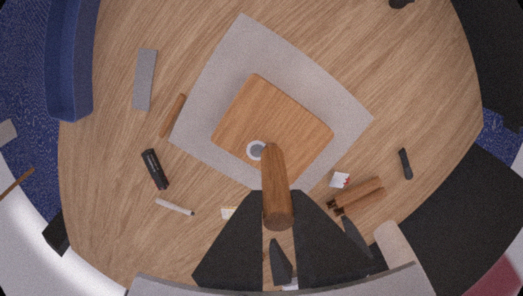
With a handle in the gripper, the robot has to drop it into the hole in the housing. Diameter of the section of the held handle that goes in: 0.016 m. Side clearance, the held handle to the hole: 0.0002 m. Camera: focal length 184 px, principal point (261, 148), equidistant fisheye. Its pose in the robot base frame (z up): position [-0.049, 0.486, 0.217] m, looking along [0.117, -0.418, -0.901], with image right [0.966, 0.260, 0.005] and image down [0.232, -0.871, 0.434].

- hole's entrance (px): (257, 150)
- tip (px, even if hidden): (271, 148)
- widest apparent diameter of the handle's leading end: 14 px
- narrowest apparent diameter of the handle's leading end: 12 px
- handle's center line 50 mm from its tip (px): (274, 175)
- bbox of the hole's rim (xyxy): [249, 144, 264, 157]
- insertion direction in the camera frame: [-0.01, -0.43, 0.90]
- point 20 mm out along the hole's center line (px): (257, 160)
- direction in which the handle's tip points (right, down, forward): [0.00, -0.43, 0.90]
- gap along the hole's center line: 4.4 mm
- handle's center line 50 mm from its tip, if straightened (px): (274, 175)
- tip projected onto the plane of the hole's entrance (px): (271, 146)

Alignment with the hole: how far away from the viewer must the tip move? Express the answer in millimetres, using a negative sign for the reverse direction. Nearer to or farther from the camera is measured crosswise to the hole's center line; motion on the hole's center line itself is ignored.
4.3

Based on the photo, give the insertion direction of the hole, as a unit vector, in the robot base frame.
[0.00, 0.00, -1.00]

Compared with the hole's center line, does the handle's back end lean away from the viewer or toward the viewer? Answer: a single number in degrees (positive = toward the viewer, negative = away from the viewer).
0

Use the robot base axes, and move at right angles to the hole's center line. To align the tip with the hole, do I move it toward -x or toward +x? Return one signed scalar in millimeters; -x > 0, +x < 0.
12.9

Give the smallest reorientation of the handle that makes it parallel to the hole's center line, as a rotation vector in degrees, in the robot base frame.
[0, 0, 0]

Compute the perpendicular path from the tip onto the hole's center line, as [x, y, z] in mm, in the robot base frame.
[-12.9, -8.6, 0.0]

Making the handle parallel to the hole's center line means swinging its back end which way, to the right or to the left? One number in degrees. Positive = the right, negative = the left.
0
